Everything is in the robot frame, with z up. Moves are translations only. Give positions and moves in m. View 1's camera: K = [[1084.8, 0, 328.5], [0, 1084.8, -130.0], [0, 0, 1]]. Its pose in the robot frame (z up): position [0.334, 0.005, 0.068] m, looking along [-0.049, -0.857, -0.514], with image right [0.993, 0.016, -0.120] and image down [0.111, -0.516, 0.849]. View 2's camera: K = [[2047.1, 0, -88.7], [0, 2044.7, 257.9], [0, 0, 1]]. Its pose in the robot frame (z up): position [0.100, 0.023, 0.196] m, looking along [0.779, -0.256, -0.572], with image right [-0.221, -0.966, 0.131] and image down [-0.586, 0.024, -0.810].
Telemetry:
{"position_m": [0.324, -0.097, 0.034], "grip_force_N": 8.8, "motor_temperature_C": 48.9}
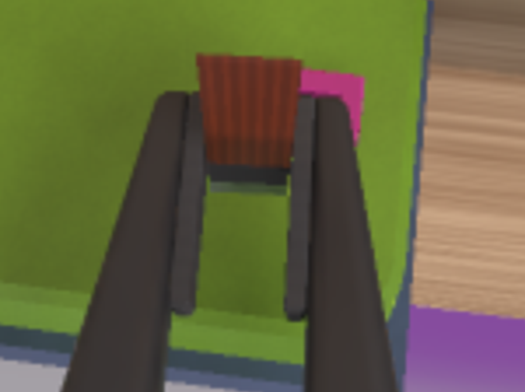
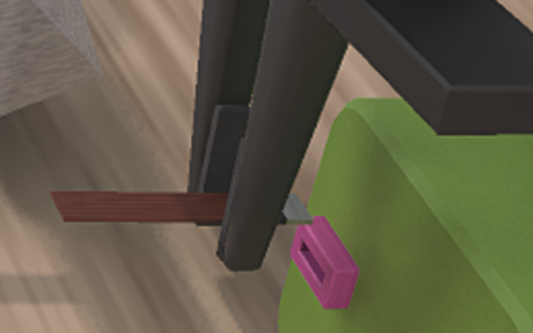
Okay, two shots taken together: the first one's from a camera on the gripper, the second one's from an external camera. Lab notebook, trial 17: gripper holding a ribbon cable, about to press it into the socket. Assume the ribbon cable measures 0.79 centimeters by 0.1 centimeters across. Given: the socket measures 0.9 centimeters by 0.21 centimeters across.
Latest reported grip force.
8.8 N
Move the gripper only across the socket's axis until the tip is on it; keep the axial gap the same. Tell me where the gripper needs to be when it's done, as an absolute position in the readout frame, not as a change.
[0.328, -0.097, 0.022]
